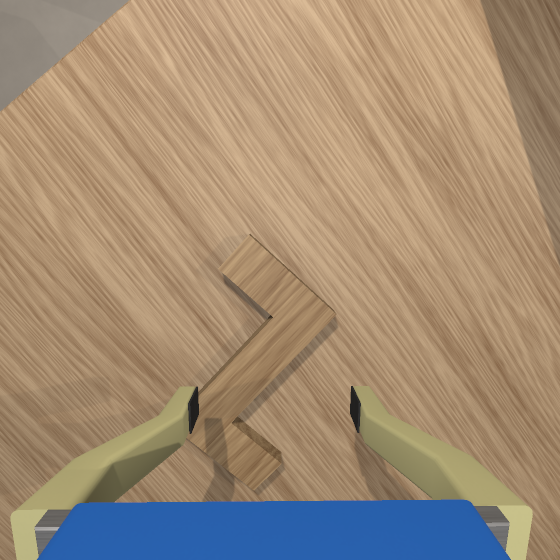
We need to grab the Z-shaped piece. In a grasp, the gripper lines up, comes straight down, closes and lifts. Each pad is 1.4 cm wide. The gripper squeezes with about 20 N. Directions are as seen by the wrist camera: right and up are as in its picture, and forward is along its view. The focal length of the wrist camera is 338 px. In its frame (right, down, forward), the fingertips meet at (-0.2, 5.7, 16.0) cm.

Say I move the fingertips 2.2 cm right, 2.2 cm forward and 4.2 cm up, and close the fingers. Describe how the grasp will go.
The fingers miss it, and close on air.

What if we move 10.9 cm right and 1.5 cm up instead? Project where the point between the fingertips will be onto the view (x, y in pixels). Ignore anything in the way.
(503, 368)

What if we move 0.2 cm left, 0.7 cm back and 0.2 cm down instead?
(271, 410)
